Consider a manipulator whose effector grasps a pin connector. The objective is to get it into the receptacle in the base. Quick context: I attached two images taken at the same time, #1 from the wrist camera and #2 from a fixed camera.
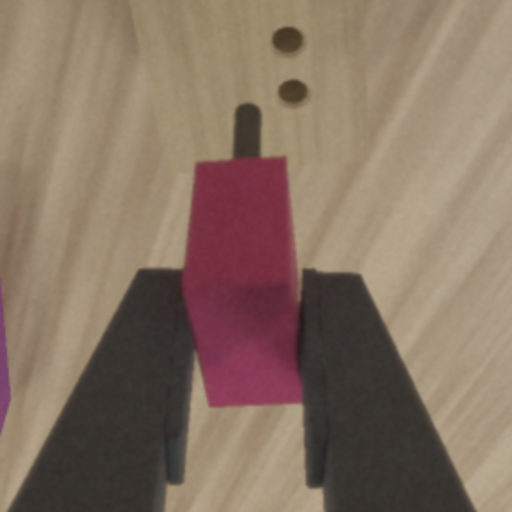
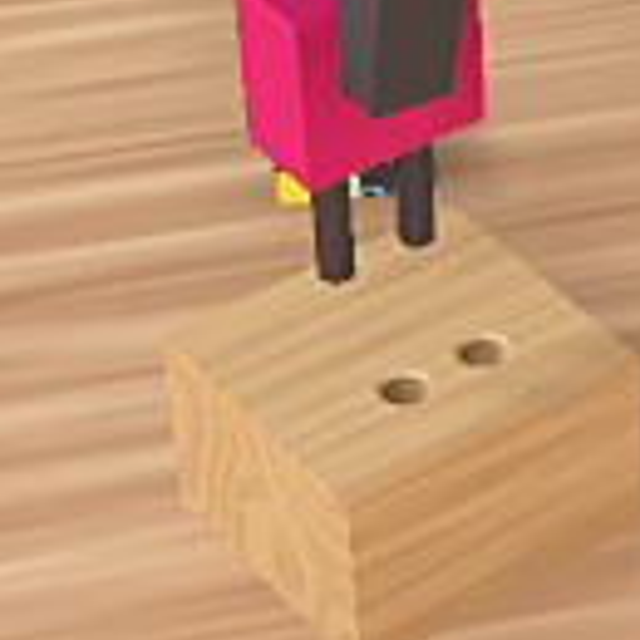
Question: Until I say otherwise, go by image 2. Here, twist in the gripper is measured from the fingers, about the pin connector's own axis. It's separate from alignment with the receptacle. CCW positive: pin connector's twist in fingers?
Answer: +6.7°
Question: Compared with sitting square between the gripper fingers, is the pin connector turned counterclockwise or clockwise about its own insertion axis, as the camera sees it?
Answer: Counterclockwise
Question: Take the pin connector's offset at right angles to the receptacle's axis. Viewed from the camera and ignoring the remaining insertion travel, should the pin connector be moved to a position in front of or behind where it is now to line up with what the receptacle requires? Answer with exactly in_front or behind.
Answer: in_front
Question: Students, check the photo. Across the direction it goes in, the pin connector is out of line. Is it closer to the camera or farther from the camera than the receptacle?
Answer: Farther
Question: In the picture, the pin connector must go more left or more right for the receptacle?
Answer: More right
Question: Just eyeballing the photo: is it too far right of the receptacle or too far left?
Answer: It's too far left.
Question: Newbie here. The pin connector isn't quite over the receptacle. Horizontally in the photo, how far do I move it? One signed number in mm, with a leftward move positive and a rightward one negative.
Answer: -4.9 mm
